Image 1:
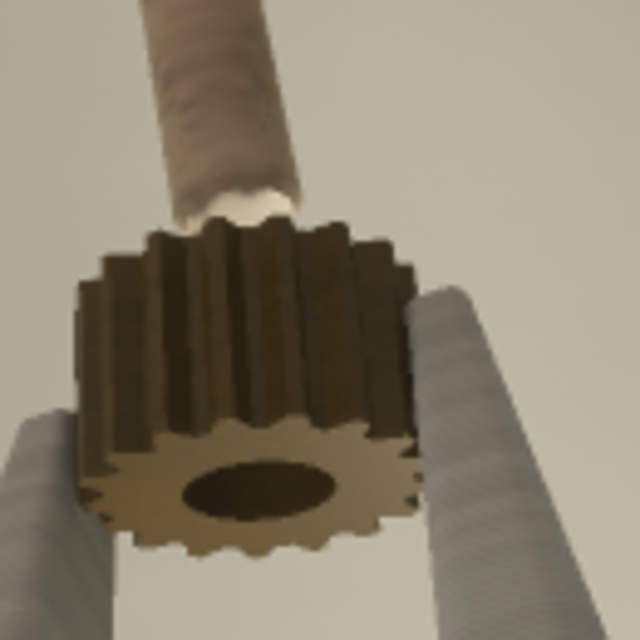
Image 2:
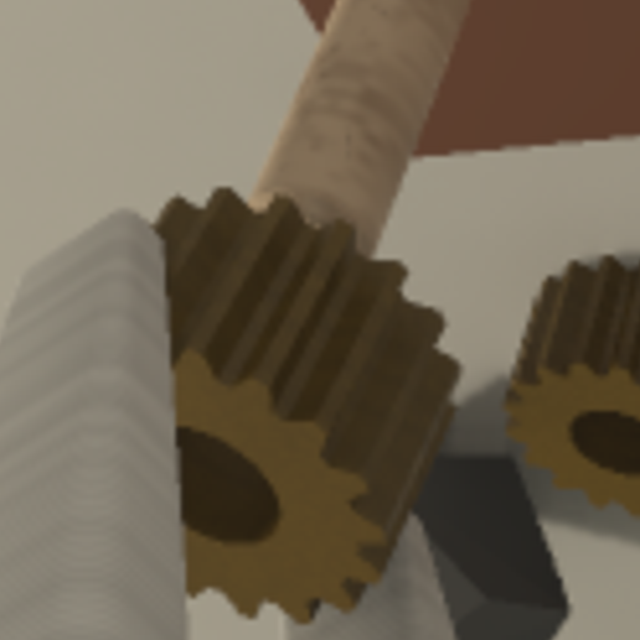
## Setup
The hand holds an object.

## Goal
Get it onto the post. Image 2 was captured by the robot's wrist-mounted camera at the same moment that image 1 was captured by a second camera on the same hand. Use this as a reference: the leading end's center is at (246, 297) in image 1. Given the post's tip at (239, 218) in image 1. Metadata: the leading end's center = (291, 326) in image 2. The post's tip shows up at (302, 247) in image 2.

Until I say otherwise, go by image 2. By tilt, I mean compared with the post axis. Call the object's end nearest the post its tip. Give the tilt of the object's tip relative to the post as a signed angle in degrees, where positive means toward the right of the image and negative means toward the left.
+5°
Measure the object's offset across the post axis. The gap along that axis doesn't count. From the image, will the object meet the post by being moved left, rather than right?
Yes
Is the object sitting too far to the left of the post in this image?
No
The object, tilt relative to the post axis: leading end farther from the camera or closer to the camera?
Farther
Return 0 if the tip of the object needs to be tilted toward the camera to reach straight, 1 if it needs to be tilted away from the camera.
0
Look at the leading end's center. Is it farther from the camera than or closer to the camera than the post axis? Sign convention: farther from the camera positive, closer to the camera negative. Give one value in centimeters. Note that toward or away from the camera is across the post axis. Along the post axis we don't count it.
-0.18
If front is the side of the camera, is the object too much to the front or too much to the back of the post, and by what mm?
Too much to the front, 1.8 mm.
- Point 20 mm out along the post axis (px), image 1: (287, 479)
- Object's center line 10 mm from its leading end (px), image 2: (230, 439)
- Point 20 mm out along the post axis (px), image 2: (203, 489)
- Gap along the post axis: 0.75 cm
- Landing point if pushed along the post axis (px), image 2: (326, 241)
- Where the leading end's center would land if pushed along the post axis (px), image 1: (229, 204)
